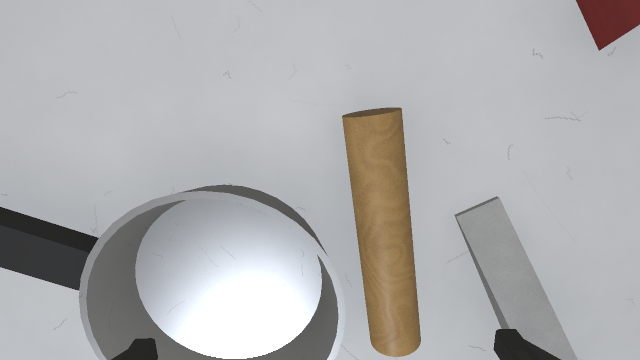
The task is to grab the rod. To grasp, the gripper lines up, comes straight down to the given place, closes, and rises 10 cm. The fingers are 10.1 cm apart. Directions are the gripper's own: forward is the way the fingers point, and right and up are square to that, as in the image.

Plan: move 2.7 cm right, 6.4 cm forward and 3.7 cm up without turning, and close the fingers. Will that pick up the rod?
No
